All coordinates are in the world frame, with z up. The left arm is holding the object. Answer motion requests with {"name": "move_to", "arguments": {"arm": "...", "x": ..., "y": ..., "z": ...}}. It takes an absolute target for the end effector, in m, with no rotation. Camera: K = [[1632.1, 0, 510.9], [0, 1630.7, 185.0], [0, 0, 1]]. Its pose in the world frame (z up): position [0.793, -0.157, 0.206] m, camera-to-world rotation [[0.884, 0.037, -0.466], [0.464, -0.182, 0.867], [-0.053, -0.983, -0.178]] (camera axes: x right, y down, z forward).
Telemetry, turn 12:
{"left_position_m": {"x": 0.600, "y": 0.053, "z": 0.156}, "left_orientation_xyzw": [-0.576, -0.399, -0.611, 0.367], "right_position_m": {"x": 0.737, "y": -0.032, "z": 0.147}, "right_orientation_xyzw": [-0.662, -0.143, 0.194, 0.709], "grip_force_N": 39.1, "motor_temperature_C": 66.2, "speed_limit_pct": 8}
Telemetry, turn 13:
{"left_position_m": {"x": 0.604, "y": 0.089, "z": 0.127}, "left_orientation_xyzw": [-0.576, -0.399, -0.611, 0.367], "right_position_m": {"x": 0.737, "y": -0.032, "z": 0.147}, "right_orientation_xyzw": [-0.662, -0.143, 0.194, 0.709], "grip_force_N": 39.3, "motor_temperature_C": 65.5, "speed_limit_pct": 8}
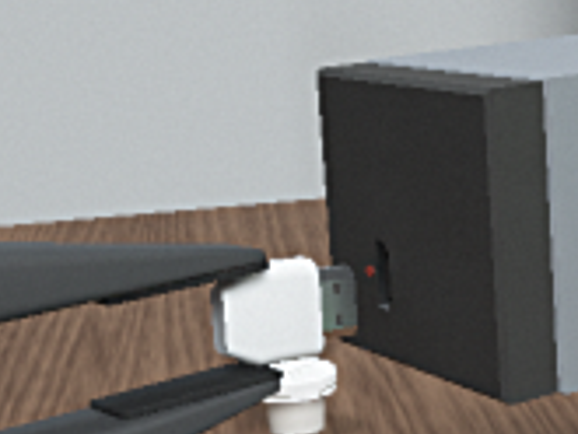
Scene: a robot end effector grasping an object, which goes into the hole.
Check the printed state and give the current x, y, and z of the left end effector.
{"x": 0.604, "y": 0.089, "z": 0.127}
